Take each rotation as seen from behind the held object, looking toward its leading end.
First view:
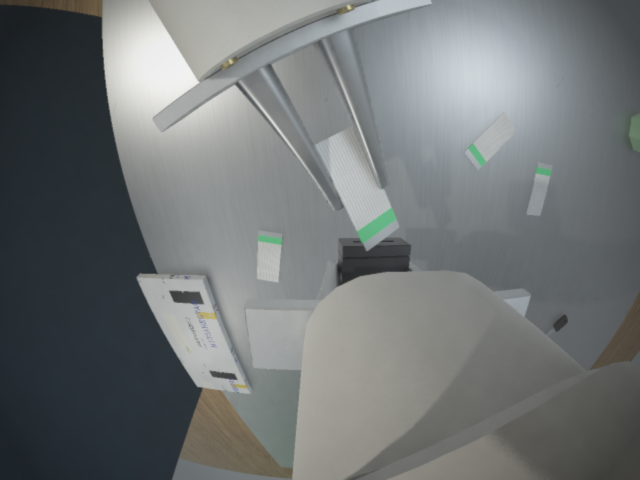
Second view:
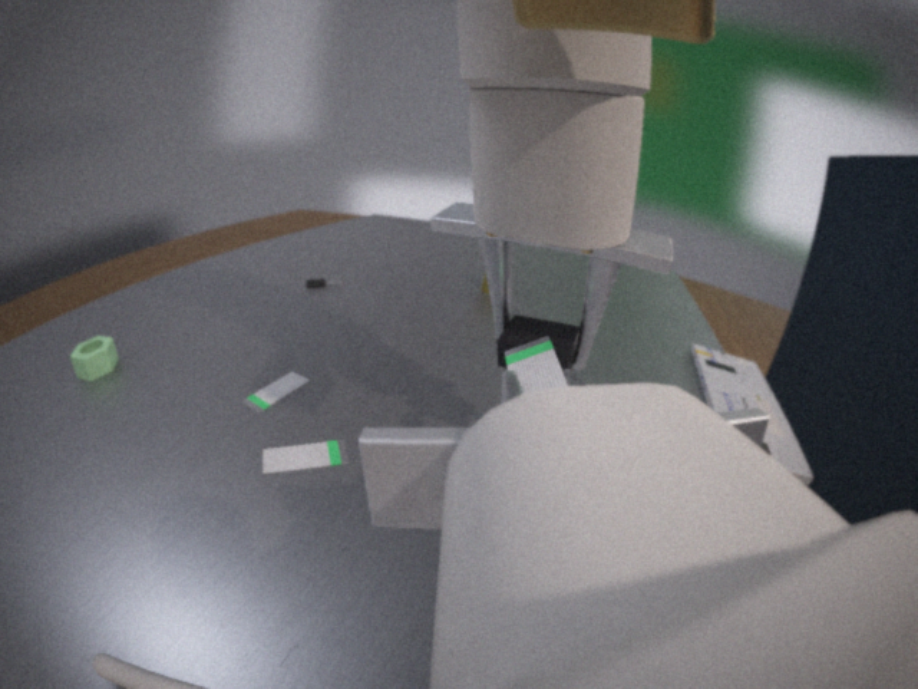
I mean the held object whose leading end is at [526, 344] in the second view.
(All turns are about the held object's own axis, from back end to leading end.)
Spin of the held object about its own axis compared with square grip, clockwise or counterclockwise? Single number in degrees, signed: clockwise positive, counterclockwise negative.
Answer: -22
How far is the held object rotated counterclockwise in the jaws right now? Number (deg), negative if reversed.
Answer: 22
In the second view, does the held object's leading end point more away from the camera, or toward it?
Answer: Away
